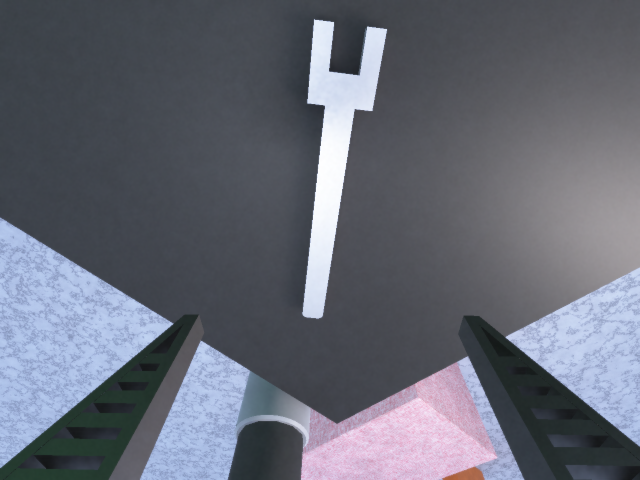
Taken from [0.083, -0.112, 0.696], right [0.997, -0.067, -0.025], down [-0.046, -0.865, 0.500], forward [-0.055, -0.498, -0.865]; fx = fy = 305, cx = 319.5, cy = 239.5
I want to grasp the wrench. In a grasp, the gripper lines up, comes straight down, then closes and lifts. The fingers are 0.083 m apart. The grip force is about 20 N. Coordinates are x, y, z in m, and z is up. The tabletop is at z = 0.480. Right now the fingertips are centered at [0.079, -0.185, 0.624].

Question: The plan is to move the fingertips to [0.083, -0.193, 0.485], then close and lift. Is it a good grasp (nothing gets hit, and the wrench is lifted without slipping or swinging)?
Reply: Yes

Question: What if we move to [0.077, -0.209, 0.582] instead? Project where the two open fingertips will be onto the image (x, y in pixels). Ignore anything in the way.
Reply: [241, 294] and [414, 295]

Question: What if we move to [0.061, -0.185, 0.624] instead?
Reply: [148, 325] and [403, 326]

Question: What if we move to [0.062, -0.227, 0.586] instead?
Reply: [217, 329] and [382, 330]

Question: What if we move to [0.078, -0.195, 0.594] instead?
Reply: [230, 289] and [426, 289]
